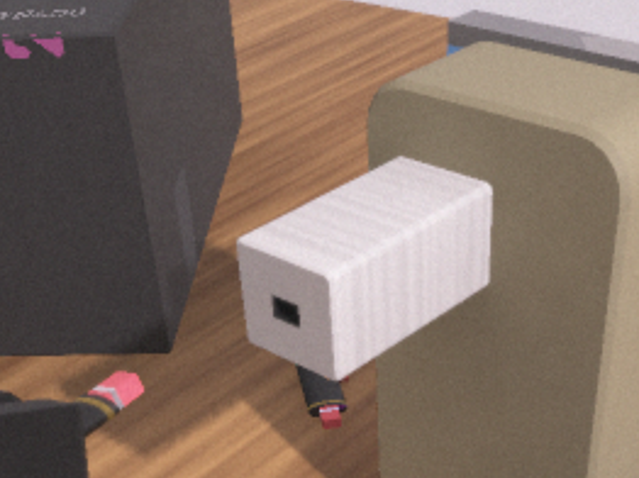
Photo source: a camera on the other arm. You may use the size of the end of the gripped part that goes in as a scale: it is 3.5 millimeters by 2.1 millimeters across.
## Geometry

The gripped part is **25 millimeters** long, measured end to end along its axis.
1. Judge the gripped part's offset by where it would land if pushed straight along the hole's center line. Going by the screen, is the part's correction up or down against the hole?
The correction is down on the screen.

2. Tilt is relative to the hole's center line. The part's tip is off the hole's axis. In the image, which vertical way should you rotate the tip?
Down

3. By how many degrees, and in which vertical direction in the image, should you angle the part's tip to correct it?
6° down

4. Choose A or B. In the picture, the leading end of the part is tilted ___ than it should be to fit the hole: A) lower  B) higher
B
